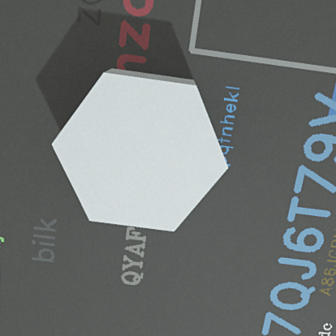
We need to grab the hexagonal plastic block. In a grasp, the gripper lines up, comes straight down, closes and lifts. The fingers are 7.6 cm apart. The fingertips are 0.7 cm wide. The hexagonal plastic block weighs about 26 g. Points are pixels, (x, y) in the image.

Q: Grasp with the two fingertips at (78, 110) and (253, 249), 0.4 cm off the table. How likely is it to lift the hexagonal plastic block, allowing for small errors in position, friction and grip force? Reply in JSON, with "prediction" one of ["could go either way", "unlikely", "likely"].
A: {"prediction": "could go either way"}
